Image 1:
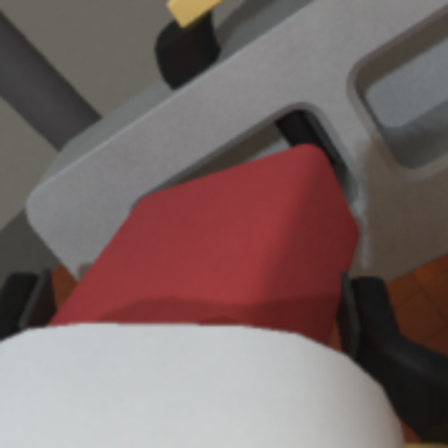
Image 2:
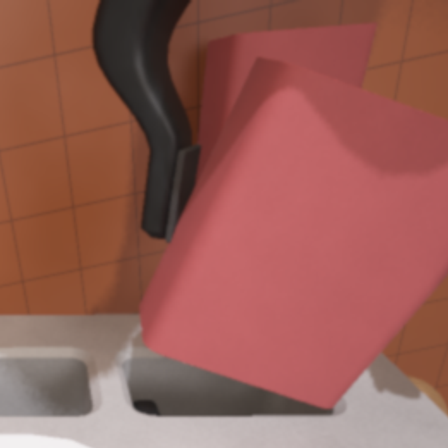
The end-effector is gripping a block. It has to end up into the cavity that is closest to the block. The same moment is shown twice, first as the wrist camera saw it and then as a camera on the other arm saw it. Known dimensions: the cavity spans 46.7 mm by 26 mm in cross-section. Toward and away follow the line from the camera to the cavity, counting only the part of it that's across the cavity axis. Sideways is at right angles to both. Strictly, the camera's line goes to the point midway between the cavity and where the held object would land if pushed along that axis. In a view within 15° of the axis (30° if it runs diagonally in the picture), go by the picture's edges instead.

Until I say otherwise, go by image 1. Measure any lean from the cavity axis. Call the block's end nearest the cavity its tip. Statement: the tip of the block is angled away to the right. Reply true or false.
true
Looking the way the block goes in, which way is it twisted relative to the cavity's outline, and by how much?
Clockwise, 8°
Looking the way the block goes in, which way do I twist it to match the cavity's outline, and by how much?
Counterclockwise, 8°
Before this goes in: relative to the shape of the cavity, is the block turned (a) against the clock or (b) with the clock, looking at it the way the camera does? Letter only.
b
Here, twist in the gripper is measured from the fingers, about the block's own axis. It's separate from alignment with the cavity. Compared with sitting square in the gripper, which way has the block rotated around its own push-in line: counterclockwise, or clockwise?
It has rotated counterclockwise, by 27 degrees.
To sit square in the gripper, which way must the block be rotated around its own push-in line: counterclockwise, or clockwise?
It must be rotated clockwise, by 27 degrees.
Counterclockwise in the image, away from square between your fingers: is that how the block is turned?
Yes
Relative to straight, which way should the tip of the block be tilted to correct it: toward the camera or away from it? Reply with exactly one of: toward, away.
away
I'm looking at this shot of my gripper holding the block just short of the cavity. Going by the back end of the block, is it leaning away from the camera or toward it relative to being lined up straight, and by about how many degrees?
Away from the camera, 9°
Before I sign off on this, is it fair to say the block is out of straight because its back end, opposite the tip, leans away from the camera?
Yes
